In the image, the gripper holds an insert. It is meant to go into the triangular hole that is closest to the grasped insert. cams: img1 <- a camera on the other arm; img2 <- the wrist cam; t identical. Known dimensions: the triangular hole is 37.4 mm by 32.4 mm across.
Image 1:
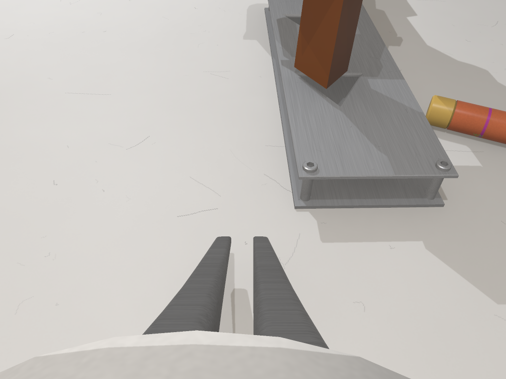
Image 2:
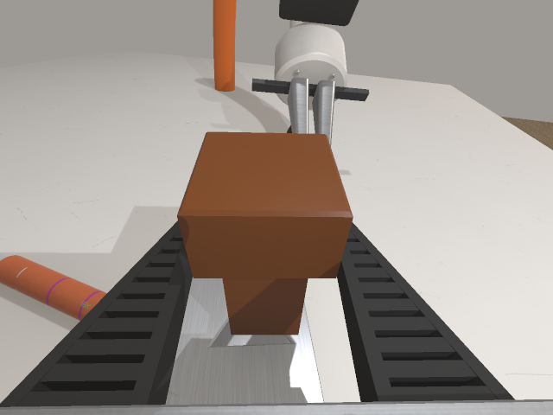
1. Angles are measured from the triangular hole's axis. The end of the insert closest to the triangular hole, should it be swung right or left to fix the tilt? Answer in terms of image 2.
It should be swung left.

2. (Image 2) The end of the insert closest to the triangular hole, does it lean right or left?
It leans right.

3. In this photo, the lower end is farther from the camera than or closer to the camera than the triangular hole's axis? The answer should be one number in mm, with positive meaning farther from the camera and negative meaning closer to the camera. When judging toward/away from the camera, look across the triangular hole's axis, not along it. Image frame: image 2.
0

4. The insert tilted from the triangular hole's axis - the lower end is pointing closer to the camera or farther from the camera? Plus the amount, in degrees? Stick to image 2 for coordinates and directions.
7° farther

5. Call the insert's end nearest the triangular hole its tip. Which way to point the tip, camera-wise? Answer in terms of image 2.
Toward the camera.

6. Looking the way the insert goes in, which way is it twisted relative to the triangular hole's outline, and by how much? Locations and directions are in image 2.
Clockwise, 3°

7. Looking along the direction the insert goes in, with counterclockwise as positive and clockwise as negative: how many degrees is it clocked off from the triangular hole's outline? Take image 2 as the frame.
-3°

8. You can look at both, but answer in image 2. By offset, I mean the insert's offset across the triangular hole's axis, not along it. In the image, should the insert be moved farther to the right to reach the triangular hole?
No

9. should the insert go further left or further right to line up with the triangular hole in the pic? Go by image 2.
further left
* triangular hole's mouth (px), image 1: (332, 83)
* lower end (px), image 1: (322, 75)
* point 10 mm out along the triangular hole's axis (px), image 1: (335, 67)
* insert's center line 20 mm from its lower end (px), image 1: (329, 39)
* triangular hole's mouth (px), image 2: (251, 322)
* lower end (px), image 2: (265, 316)
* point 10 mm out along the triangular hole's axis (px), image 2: (251, 310)
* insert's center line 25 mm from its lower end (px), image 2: (265, 287)
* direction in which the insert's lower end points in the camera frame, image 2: [-0.03, 0.75, 0.66]
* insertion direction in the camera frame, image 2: [-0.07, 0.82, 0.56]
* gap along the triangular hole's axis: 5 mm
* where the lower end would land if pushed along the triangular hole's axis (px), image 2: (264, 322)
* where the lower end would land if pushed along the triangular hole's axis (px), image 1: (321, 82)

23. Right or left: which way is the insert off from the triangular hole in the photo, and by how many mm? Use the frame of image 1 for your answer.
Left, 6 mm
